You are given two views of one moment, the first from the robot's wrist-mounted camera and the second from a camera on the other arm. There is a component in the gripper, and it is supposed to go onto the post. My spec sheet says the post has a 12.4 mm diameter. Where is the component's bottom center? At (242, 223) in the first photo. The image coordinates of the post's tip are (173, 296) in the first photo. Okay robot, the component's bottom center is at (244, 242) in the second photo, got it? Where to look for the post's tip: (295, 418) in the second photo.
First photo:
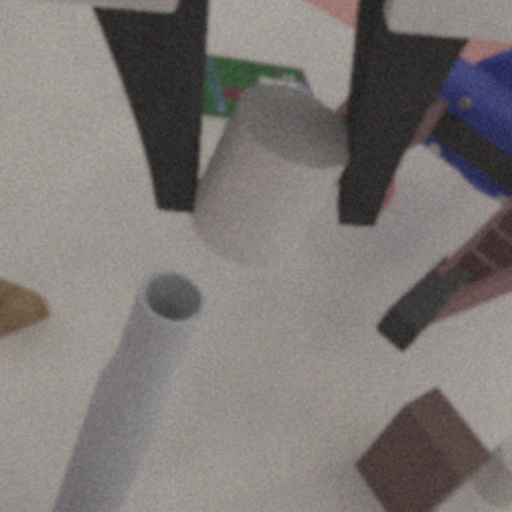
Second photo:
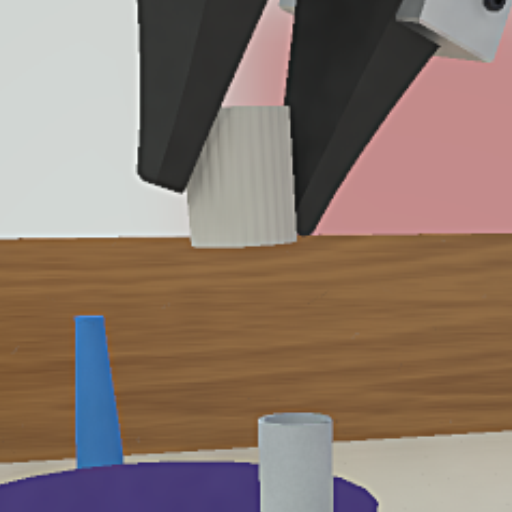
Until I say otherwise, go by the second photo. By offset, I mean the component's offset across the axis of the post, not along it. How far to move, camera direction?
2 mm toward the camera.
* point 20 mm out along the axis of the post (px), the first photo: (204, 221)
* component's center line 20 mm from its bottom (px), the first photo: (296, 124)
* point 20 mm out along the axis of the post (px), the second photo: (292, 295)
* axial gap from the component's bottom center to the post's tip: 28 mm
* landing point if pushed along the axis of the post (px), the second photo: (250, 417)
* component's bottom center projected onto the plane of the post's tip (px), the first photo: (192, 332)
